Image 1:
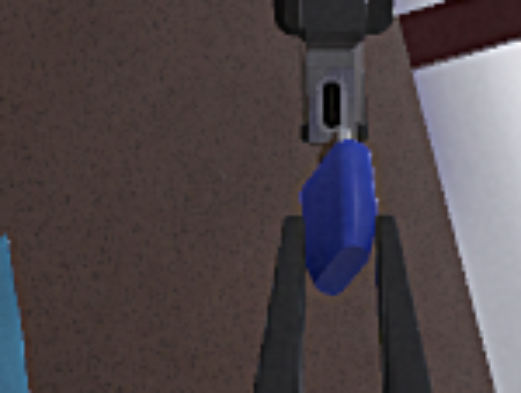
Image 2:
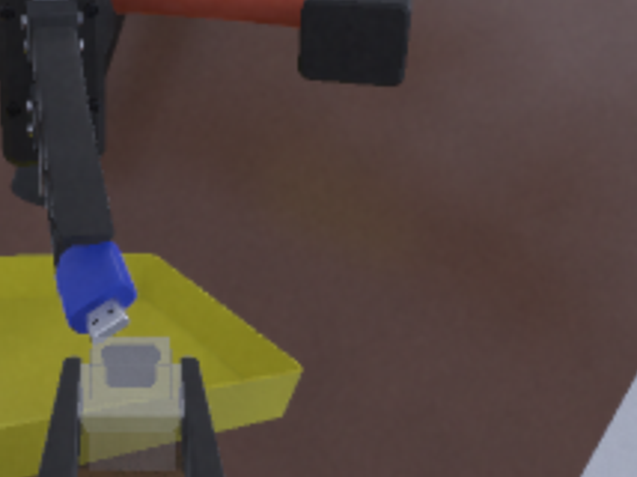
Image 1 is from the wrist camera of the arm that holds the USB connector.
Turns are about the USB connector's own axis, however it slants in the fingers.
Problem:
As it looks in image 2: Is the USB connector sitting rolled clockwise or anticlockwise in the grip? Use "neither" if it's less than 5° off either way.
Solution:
Anticlockwise

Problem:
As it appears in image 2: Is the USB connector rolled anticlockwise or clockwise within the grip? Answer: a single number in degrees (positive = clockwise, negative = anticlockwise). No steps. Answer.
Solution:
-32

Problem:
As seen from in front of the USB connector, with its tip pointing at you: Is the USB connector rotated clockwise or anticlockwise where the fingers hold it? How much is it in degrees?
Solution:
32° anticlockwise

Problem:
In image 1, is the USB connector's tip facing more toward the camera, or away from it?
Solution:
Away
